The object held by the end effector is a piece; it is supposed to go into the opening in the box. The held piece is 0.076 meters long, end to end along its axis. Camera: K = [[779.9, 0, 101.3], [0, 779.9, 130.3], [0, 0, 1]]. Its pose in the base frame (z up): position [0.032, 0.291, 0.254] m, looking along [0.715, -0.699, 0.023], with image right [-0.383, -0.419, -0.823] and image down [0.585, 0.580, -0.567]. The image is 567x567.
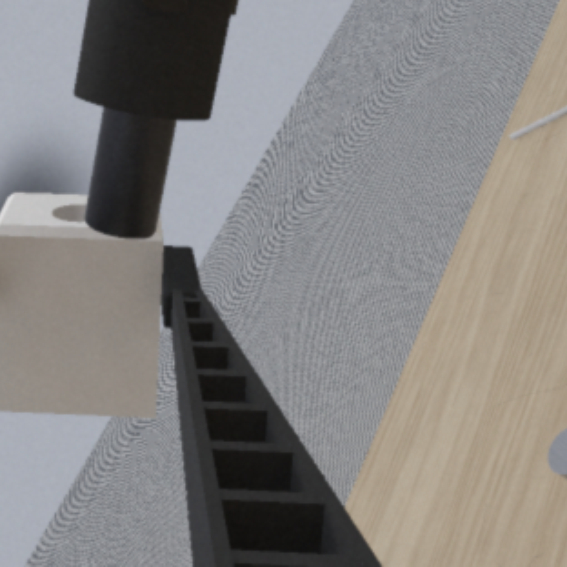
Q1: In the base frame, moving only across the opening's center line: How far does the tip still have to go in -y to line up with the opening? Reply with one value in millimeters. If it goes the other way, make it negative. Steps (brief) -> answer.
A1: Move right ≈ -6.8 mm, along [-0.37, -0.41, -0.84]
Move away from the camera ≈ 50.9 mm, along [0.57, -0.81, 0.15]
y: -6.8 × -0.41 + 50.9 × -0.81 = -38.4 mm
Final answer: 38.4
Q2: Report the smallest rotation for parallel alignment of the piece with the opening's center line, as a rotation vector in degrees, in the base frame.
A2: [-5, 6, -3]
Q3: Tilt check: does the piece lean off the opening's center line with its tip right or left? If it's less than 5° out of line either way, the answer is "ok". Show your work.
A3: Tip at (119, 227)
20 mm back along its center line: (145, 86)
If it were straight, that would be at (123, 85)
The difference has a component of 21.6 px right
At about 7.44 px/mm, that's 21.6 / 7.44 = 2.9 mm
Its back end leans asin(2.9 / 20) = 8° that way, so its tip points left
Final answer: Left
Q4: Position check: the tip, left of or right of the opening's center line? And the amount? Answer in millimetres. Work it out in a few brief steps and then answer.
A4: Tip at (119, 227), opening at (79, 213)
Gap along the axis ≈ 15.1 mm
Pushed straight in, it lands at (116, 327)
Its miss has a component of 38.7 px right
Scale that way ≈ 5.7 px/mm
Offset = 38.7 / 5.7 = 6.8 mm
Final answer: Right, 6.8 mm
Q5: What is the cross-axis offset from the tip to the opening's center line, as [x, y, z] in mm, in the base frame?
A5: [31.6, -38.3, 13.1]
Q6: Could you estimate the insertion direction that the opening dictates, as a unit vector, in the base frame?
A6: [0.73, 0.42, -0.53]
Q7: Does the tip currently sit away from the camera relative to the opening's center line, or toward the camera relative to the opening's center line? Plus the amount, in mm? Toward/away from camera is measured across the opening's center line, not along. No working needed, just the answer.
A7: Toward, 50.9 mm
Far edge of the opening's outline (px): (79, 204)
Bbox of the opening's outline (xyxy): [51, 204, 106, 222]
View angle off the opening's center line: 71°
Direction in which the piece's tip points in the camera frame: [-0.17, 0.97, 0.18]
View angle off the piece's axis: 73°
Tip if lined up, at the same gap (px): (80, 141)
